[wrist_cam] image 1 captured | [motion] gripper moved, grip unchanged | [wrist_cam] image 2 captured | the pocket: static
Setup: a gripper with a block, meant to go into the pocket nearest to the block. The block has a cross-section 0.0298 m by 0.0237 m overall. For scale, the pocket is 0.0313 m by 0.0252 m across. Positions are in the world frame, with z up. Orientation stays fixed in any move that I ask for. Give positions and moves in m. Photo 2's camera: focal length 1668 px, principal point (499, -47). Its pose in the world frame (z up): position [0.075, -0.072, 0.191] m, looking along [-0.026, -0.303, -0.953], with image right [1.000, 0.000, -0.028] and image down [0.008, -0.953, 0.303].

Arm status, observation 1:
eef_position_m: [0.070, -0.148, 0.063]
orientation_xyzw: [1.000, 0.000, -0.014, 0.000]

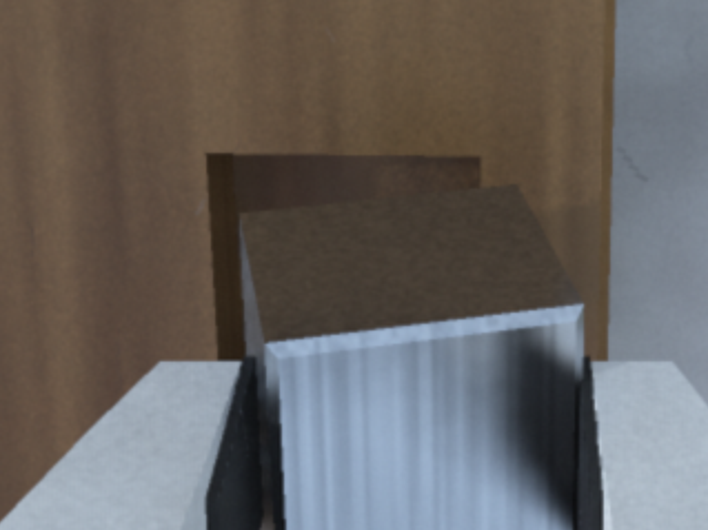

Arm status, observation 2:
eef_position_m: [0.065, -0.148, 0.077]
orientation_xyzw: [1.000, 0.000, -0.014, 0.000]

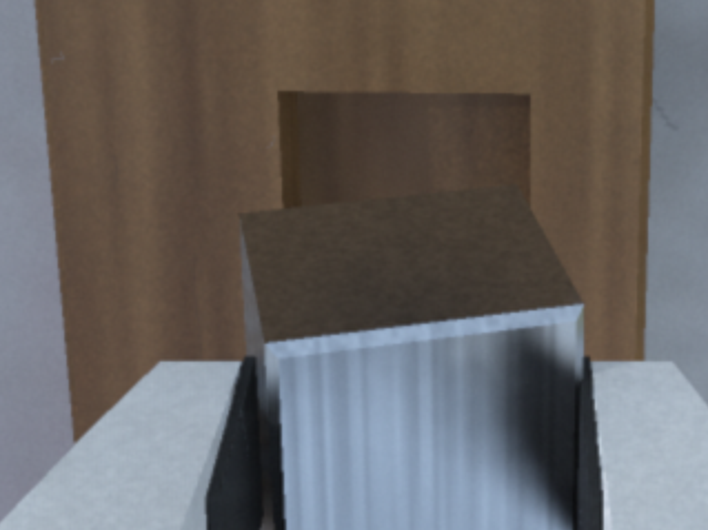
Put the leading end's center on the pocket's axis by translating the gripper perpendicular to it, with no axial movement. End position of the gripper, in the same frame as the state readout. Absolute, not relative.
[0.065, -0.150, 0.077]

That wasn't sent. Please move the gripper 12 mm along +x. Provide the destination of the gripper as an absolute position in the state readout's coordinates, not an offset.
[0.077, -0.148, 0.077]

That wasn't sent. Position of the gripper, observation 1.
[0.070, -0.148, 0.063]
